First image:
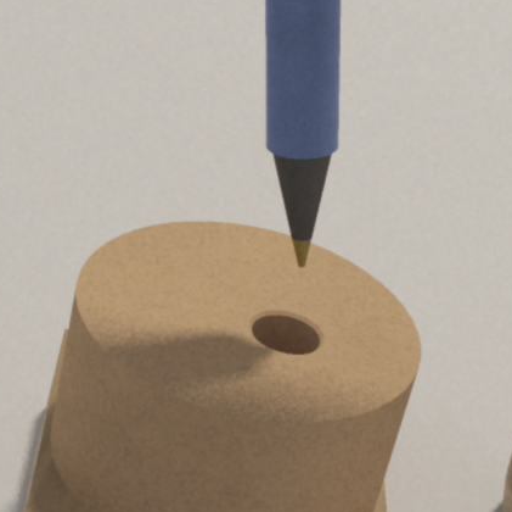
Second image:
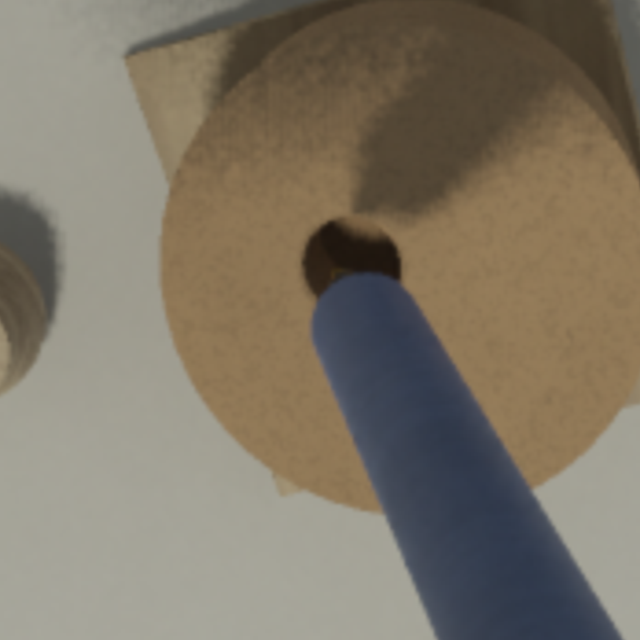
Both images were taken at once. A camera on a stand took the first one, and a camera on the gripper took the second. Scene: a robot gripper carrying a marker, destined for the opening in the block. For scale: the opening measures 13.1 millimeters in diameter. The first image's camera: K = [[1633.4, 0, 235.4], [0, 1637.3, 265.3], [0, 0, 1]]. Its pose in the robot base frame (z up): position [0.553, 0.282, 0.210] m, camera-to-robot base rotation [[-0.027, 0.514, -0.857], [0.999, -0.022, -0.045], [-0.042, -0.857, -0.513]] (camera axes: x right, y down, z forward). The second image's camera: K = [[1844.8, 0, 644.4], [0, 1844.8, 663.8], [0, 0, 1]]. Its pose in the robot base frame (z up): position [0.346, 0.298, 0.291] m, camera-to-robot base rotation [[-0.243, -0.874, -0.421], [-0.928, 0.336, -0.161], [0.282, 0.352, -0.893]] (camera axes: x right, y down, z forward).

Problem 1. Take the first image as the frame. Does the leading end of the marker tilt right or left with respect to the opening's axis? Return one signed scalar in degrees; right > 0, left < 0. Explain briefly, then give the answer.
Leading end at [301, 266]
30 mm back along its center line: [302, 106]
If it were straight, that would be at [339, 117]
The difference has a component of 38.9 px left
At about 5.86 px/mm, that's 38.9 / 5.86 = 6.6 mm
Its rear end leans asin(6.6 / 30) = 13° that way, so its leading end points right
So: +13
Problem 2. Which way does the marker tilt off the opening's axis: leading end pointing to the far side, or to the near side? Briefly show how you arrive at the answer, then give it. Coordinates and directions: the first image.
If it were straight, the marker would be seen about 60° from end-on
It's seen about 65° from end-on
Its rear end leans 65 - 60 = 5° to the far side, so its leading end points to the near side
So: Near side
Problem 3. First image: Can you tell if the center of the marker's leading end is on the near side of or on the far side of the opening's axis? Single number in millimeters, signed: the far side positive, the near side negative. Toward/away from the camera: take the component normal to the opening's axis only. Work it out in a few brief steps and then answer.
The first image: leading end at [301, 266], opening at [286, 332]
The second image: leading end at [338, 272], opening at [351, 267]
Let g be the gap along the axis, d the offset away from the first image's camera, and s the offset to the right in the first image
s ≈ -0.4 mm
In the first image it looks 12.1 mm out along the axis: 0.84 g + 0.54 d = 12.1
In the second image it looks 1.2 mm out along the axis: 0.24 g + 0.83 d + 0.5 s = 1.2
Solving: g = 16.4 mm, d = -3.0 mm
So: -3.0
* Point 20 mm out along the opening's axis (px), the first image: [310, 240]
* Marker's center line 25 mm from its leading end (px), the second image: [369, 333]
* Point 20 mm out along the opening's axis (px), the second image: [336, 304]
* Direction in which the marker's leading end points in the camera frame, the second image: [-0.28, -0.45, 0.85]
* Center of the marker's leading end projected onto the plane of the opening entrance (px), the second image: [350, 244]
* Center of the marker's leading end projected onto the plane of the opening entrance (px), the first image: [282, 339]
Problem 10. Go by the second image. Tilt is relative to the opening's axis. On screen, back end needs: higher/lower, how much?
Higher, 3°
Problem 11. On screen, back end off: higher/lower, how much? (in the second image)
Lower, 3°
